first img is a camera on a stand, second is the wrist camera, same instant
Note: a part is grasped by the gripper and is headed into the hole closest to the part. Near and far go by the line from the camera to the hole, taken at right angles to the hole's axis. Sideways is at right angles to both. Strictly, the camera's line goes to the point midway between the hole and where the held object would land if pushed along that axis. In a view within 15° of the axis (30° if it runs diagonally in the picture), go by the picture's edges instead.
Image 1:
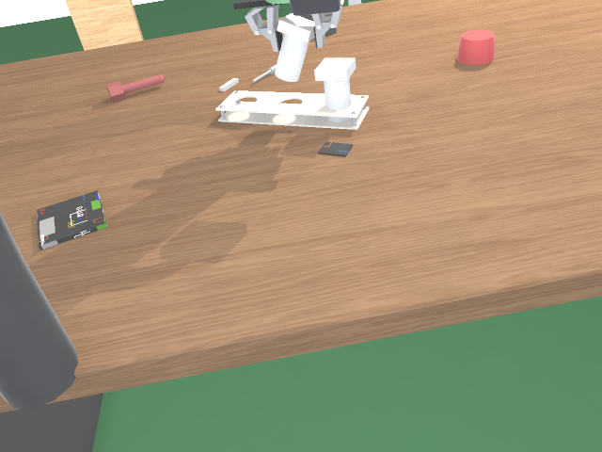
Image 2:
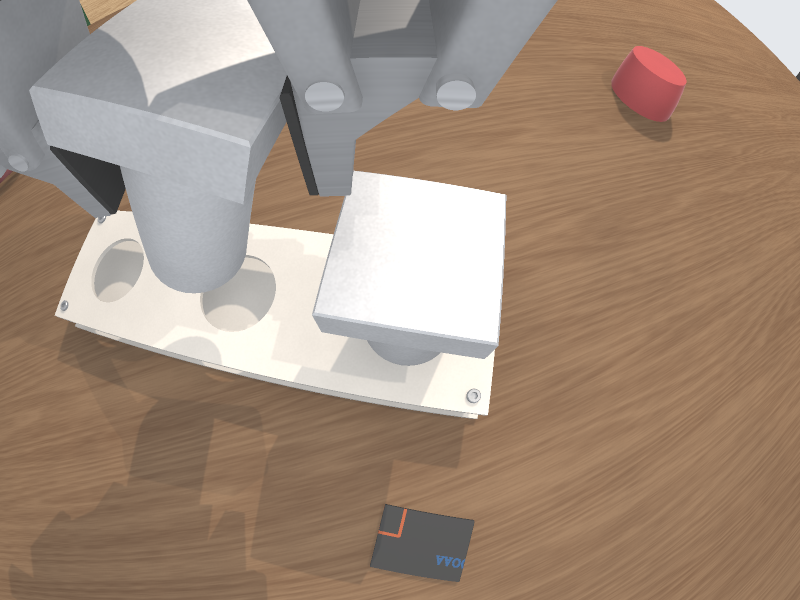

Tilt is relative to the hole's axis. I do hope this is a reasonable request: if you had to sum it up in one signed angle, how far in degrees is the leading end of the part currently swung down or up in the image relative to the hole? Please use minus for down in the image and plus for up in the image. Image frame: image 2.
-16.4°

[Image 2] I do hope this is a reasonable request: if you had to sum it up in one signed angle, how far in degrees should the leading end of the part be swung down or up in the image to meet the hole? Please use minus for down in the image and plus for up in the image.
+16.4°

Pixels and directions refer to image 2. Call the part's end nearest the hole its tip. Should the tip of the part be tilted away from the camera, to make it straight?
No
